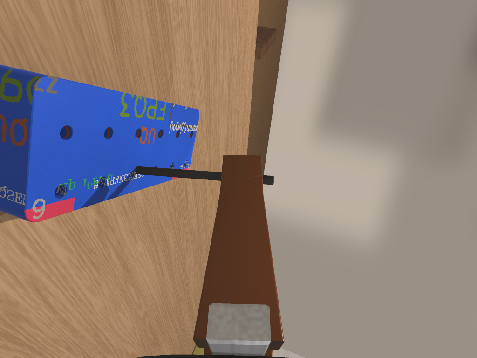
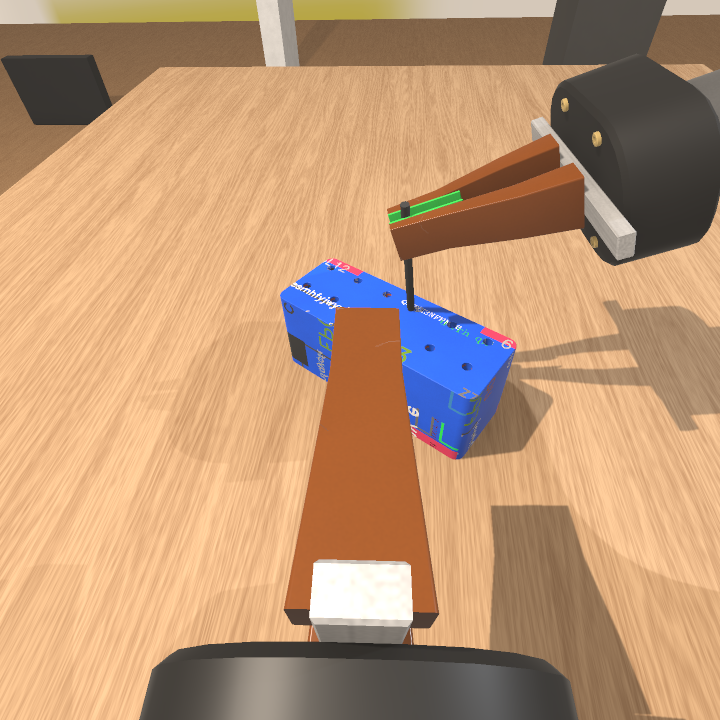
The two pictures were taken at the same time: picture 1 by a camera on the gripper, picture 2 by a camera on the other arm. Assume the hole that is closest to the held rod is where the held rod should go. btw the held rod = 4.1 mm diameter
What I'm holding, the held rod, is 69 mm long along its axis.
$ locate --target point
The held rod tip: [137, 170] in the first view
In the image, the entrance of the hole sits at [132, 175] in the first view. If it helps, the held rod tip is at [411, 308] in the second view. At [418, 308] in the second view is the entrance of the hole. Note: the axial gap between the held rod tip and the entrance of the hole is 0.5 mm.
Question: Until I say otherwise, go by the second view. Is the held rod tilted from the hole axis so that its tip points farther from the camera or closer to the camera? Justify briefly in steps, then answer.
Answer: Tip at [411, 308]
50 mm back along its center line: [406, 238]
If it were straight, that would be at [416, 227]
The difference has a component of 10.3 px closer to the camera
At about 1.18 px/mm, that's 10.3 / 1.18 = 8.7 mm
Its rear end leans asin(8.7 / 50) = 10° that way, so its tip points farther from the camera
Answer: Farther

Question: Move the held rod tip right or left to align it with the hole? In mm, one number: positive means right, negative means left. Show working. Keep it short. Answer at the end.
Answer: Tip at [411, 308], hole at [418, 308]
Gap along the axis ≈ 0.5 mm
Pushed straight in, it lands at [410, 309]
Its miss has a component of 7.4 px left
Scale that way ≈ 1.84 px/mm
Offset = 7.4 / 1.84 = 4.0 mm
Answer: +4.0

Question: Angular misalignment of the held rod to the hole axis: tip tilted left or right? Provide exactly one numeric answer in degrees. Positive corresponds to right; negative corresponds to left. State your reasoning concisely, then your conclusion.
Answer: Tip at [411, 308]
50 mm back along its center line: [406, 238]
If it were straight, that would be at [416, 227]
The difference has a component of 8.7 px left
At about 2.17 px/mm, that's 8.7 / 2.17 = 4.0 mm
Its rear end leans asin(4.0 / 50) = 5° that way, so its tip points right
Answer: +5

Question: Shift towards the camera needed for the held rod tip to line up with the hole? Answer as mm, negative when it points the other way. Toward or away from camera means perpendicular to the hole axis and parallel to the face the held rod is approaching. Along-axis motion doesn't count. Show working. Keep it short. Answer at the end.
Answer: The second view: tip at [411, 308], hole at [418, 308]
The first view: tip at [137, 170], hole at [132, 175]
Let g be the gap along the axis, d the offset away from the second view's camera, and s the offset to the right in the second view
s ≈ -4.0 mm
In the second view it looks -0.1 mm out along the axis: 0.76 g + 0.65 d + 0.01 s = -0.1
In the first view it looks -3.5 mm across the axis (down is positive): 0.66 d + 0.75 s = -3.5
Solving: g = 0.6 mm, d = -0.8 mm
Answer: -0.8
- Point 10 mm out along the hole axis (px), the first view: [150, 181]
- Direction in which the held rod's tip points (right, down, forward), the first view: [-0.96, -0.07, 0.26]
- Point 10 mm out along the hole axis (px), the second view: [419, 294]
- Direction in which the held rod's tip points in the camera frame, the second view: [0.13, 0.55, 0.83]
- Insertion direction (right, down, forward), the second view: [0.03, 0.68, 0.73]
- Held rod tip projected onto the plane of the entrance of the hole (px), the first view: [136, 169]
